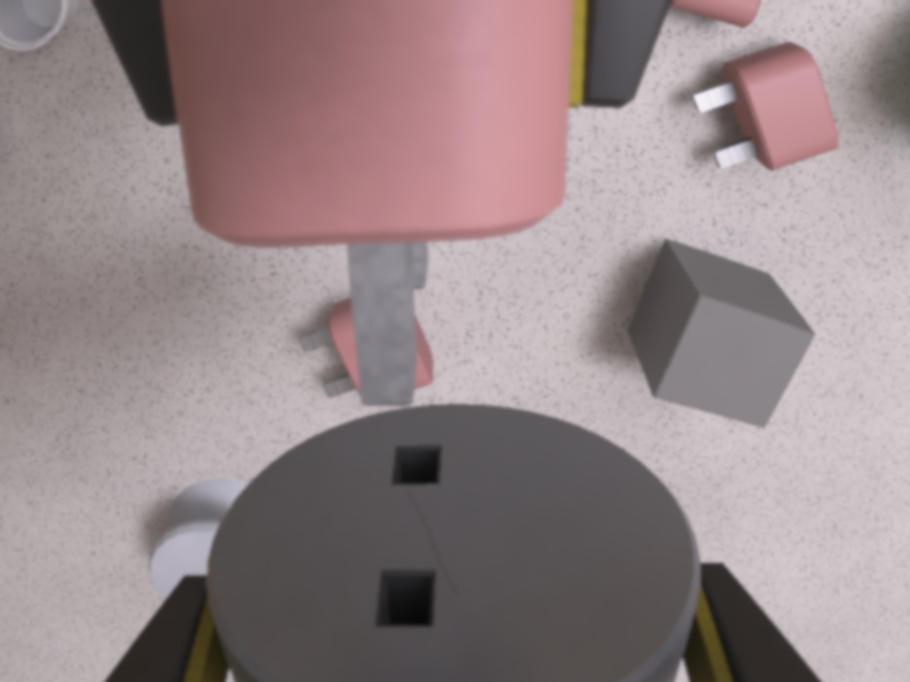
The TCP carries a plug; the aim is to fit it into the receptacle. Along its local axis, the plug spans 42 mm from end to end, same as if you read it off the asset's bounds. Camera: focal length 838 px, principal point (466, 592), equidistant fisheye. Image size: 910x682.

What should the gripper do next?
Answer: It's lined up and straight, so slide it straight in.
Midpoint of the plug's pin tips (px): (399, 326)
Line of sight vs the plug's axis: 64 degrees
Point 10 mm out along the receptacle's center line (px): (407, 447)
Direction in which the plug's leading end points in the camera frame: [0.01, 0.71, 0.70]
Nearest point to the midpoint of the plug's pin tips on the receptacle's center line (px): (399, 326)
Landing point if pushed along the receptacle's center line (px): (412, 524)
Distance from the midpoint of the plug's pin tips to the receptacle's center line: 0.0000 m
